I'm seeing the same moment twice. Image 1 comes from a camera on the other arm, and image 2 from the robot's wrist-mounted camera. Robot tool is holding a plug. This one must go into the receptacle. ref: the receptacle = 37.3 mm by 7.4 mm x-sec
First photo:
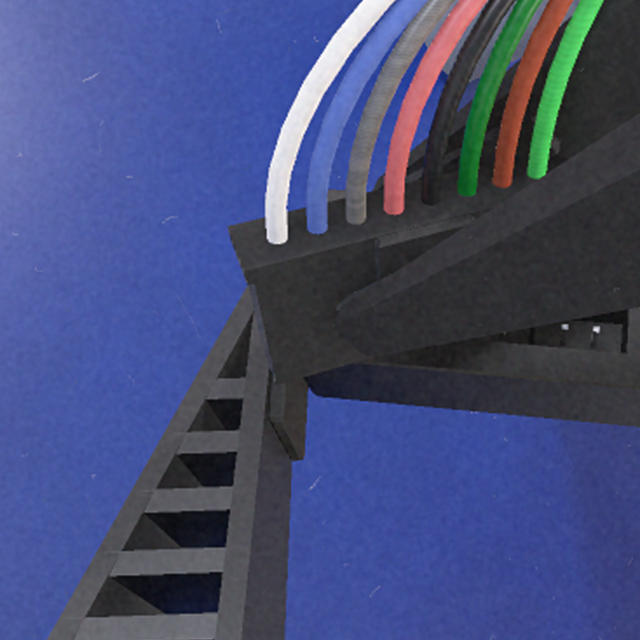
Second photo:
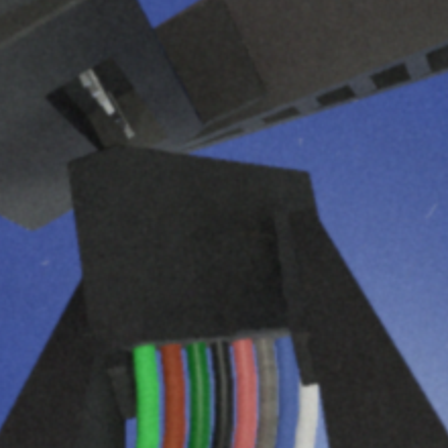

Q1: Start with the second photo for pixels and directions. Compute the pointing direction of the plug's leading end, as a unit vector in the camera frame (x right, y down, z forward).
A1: [-0.16, -0.90, 0.40]
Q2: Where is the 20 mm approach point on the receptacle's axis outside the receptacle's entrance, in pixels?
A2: (208, 288)
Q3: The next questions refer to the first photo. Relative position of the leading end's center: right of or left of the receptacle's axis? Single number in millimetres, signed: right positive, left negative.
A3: -9.0
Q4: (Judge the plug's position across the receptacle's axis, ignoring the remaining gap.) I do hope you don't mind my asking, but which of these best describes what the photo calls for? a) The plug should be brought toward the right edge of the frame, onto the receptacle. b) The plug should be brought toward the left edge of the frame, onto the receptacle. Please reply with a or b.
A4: a
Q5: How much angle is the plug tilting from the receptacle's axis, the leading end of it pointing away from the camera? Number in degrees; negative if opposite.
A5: -19
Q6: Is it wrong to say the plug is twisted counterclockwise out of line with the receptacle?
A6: No
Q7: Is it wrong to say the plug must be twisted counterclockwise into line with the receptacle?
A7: Yes
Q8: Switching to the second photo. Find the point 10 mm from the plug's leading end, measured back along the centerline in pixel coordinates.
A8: (215, 257)
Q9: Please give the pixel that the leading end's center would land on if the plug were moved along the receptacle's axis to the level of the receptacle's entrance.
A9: (167, 110)
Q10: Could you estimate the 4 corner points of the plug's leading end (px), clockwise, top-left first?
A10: (66, 160), (116, 142), (309, 170), (263, 184)
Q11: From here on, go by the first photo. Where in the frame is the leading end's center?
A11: (415, 324)
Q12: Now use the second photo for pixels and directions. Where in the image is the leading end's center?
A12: (199, 166)
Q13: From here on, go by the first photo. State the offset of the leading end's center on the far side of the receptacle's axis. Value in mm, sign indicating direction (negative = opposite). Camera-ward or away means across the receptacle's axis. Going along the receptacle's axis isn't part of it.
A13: -3.3
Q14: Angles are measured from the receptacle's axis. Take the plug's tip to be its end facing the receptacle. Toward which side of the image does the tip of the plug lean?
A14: Left
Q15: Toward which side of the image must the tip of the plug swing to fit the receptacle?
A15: Right
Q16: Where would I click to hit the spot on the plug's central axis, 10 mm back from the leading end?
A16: (414, 264)
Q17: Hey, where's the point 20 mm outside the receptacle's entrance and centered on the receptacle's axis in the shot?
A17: (482, 241)
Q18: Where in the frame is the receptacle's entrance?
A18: (485, 315)
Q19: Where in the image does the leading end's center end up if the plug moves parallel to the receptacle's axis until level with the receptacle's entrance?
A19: (420, 346)
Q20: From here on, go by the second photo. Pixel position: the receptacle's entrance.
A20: (114, 119)
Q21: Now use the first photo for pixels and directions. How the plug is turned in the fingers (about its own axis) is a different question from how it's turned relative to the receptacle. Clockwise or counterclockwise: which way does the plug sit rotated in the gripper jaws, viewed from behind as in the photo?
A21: Counterclockwise
